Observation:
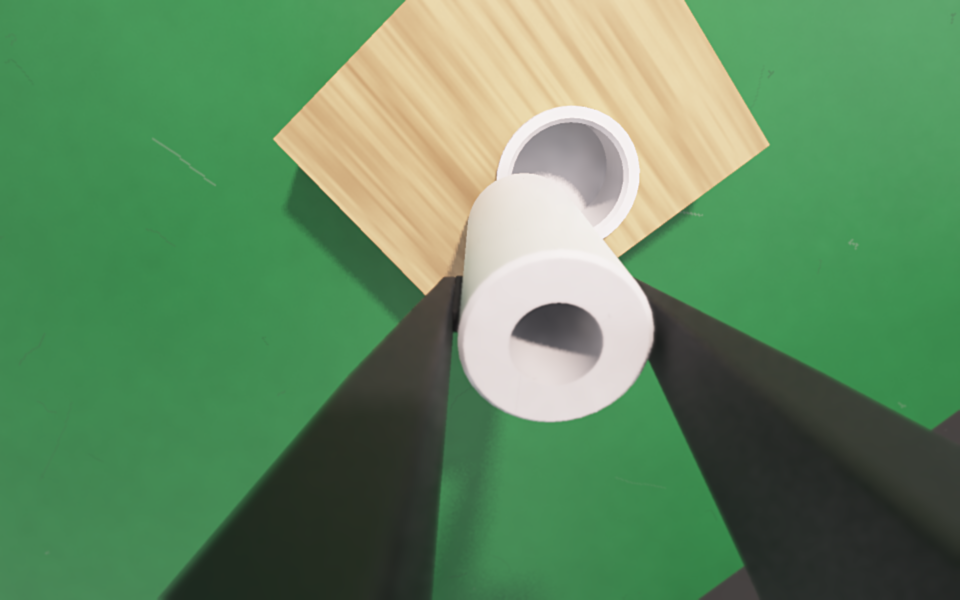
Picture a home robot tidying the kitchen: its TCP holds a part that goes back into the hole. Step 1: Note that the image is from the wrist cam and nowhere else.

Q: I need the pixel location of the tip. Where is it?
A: (522, 229)

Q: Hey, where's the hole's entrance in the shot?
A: (567, 182)

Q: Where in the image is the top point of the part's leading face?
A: (524, 173)

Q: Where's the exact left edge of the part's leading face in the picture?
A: (467, 229)

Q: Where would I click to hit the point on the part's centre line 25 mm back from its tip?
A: (530, 256)

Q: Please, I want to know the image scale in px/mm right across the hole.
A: 3.4

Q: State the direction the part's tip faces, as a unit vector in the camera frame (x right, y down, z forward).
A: [0.00, -0.40, 0.92]

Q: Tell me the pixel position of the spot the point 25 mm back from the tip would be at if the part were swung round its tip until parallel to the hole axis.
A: (530, 256)

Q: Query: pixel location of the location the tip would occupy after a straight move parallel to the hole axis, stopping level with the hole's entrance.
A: (520, 224)

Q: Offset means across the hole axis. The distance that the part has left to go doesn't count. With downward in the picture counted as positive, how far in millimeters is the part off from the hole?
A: +13 mm

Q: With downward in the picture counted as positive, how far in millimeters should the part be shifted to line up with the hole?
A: -13 mm

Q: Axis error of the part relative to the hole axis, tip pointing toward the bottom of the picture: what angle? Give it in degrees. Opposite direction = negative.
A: 0

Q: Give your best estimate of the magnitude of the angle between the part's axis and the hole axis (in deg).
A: 0
